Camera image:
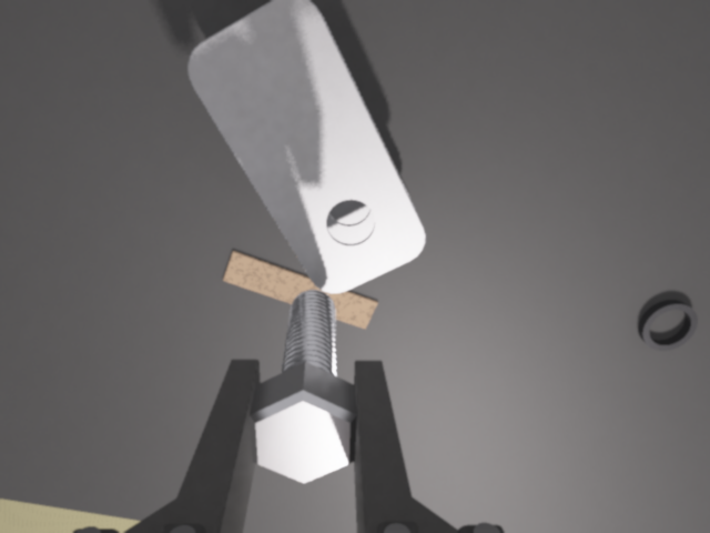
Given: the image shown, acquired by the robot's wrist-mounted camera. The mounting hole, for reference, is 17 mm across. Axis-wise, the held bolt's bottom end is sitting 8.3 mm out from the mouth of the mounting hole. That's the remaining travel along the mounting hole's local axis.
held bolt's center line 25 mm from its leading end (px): (310, 348)
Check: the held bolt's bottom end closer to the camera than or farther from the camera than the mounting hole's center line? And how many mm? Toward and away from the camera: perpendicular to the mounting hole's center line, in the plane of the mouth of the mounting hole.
29 mm farther
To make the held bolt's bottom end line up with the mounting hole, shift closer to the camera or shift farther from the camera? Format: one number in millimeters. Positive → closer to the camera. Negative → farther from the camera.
29
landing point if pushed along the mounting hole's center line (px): (314, 297)
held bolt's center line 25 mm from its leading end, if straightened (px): (310, 348)
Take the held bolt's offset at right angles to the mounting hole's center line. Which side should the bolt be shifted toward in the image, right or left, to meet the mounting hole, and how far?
Right, 13 mm
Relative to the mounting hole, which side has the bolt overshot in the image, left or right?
Left
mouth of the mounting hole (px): (350, 223)
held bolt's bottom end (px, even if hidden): (313, 308)
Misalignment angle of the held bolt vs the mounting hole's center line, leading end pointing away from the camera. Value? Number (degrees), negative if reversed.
0
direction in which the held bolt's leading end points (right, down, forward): [-0.04, -0.42, 0.91]
